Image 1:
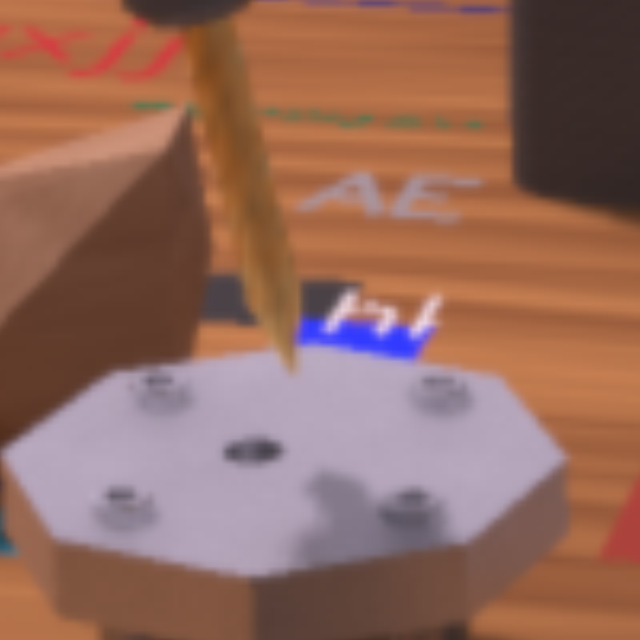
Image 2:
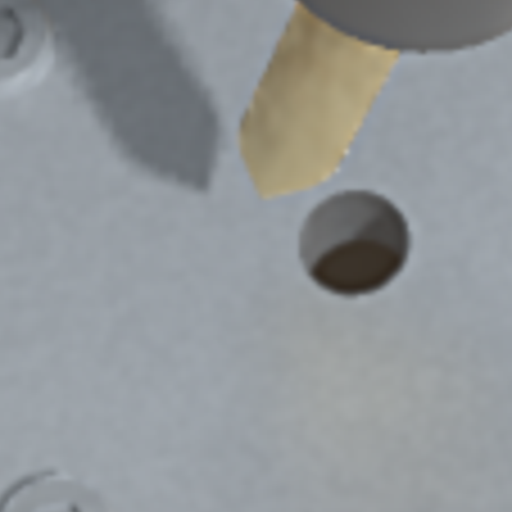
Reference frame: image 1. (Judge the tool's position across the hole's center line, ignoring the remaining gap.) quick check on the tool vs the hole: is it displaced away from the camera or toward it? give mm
toward the camera, 1 mm
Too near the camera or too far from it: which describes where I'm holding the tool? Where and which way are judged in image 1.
Too near the camera.
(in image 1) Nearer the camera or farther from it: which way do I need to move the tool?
Farther from it.
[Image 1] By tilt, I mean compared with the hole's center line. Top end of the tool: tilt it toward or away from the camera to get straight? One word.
toward
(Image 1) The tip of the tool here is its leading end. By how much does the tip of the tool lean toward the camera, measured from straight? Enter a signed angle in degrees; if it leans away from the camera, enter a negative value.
4°
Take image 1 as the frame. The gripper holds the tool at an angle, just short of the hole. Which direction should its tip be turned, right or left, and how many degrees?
Left, 12 degrees
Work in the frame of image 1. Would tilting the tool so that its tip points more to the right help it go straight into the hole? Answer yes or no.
no
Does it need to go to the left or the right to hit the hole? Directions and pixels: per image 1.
left
